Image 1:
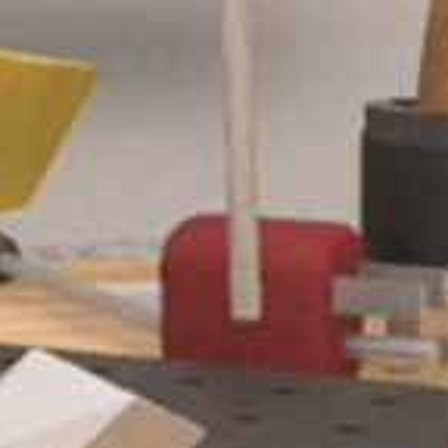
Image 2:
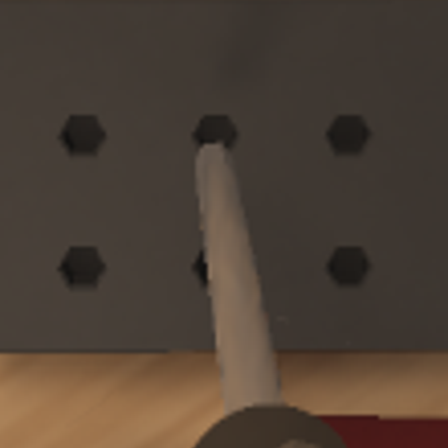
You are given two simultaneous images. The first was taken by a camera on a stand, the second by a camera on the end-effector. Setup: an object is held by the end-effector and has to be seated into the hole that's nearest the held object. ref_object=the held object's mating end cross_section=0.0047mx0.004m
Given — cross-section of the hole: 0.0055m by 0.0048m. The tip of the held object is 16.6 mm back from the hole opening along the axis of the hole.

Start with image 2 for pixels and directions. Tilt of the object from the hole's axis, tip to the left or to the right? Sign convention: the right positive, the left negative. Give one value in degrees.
-1.5
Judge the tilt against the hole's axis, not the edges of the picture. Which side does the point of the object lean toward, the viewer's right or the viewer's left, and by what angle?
The viewer's left, 1.5°
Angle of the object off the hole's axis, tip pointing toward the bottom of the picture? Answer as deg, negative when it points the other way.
-0.1
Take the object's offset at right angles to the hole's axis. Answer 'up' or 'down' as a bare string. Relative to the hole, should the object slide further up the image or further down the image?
down
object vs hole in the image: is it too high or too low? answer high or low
high
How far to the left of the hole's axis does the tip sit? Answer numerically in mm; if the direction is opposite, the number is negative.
0.6
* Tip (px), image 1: x=245, y=318
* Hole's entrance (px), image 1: x=246, y=416
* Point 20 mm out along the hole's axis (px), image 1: x=245, y=294
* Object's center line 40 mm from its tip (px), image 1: x=236, y=61
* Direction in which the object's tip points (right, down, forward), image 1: [0.04, 0.97, 0.25]
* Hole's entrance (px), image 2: x=216, y=136
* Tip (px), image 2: x=213, y=159
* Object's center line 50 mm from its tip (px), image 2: x=237, y=305
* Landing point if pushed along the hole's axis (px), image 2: x=211, y=127
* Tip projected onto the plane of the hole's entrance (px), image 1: x=246, y=418
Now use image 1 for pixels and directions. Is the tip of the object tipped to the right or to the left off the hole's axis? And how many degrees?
Right, 1.3 degrees
